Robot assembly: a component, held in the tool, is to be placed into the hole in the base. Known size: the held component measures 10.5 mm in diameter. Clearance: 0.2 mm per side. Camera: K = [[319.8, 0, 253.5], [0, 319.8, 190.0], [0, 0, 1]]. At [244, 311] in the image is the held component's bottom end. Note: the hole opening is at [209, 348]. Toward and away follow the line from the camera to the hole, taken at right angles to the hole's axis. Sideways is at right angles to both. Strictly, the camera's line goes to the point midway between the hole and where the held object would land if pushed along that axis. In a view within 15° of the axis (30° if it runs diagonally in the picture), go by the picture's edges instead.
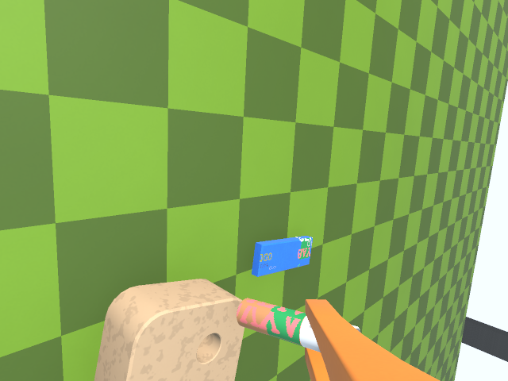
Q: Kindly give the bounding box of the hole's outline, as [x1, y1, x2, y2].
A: [197, 333, 221, 363]
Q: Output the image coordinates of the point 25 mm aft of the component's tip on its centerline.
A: [301, 328]
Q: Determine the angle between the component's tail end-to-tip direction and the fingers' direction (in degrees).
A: 52°
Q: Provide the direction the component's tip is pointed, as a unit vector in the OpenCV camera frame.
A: [-0.79, 0.00, 0.61]
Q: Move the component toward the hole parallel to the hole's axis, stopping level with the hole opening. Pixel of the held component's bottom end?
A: [240, 309]
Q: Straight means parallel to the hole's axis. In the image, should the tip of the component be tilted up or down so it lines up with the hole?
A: up
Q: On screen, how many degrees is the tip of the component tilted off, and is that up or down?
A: 12°, down
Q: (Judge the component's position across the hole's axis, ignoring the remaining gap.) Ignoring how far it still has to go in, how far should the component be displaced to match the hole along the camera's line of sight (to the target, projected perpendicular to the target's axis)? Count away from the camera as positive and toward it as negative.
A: -2.9 mm
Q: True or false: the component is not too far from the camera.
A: False
